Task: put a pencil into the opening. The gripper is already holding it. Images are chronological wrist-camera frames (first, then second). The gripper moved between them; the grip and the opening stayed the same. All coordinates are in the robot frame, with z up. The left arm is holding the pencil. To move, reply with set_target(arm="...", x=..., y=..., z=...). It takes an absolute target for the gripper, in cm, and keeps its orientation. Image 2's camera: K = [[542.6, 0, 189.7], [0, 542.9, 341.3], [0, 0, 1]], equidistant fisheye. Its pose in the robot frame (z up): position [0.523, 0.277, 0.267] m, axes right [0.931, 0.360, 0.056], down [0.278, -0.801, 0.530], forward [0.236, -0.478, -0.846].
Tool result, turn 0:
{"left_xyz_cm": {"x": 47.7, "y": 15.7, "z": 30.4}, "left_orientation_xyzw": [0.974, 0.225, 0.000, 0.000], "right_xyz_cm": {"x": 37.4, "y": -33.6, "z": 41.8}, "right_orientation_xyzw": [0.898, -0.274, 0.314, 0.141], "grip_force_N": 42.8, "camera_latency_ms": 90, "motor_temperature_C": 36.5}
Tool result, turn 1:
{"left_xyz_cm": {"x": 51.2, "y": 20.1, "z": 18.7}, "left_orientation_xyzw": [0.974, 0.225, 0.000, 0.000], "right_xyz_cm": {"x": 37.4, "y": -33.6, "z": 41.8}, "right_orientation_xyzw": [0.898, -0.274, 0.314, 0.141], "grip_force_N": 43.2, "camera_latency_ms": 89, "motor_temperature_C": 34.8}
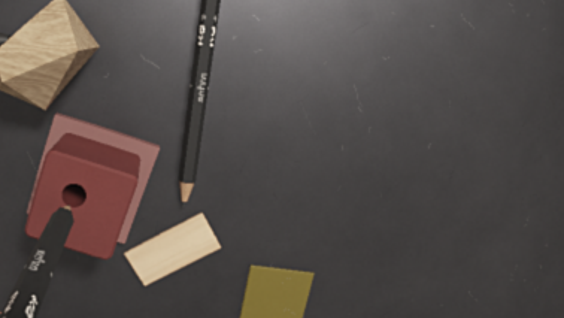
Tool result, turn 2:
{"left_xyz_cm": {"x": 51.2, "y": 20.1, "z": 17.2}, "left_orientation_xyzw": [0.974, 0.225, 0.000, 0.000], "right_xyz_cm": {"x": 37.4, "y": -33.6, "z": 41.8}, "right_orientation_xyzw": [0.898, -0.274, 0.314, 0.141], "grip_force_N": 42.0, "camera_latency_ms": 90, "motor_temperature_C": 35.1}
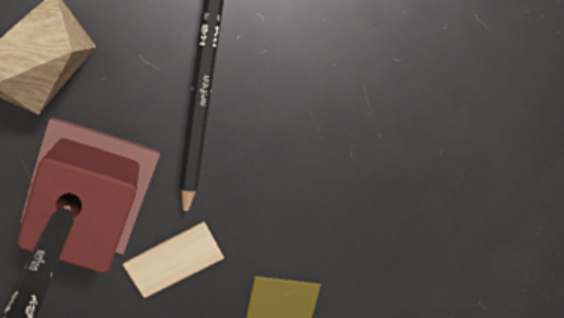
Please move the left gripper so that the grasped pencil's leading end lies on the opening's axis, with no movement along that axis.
set_target(arm="left", x=51.2, y=20.1, z=17.2)
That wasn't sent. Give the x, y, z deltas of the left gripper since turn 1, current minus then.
{"x": 0.0, "y": 0.0, "z": -1.5}
